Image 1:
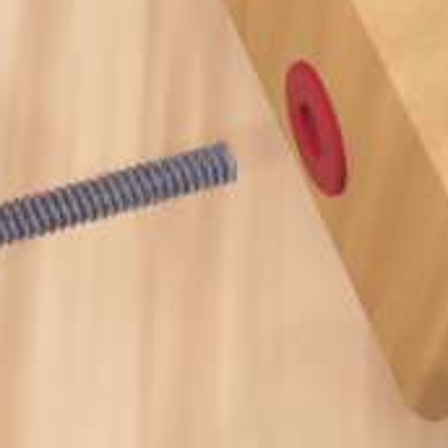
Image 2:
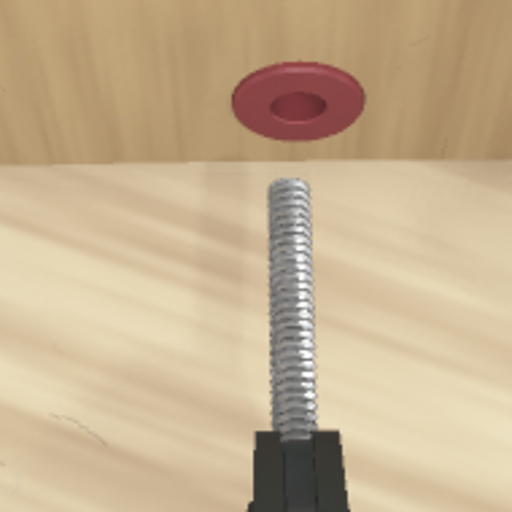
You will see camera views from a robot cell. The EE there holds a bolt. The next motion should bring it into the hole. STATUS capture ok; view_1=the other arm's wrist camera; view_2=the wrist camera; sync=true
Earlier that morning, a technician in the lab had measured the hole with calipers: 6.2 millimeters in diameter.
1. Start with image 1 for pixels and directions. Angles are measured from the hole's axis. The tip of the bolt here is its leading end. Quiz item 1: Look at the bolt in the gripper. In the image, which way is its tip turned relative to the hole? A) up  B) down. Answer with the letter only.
B
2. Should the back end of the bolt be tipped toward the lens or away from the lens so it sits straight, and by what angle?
Away from the lens, 3°
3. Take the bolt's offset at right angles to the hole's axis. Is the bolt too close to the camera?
No.
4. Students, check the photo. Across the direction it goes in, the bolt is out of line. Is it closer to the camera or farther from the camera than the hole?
Farther
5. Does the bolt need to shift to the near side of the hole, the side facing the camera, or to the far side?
near
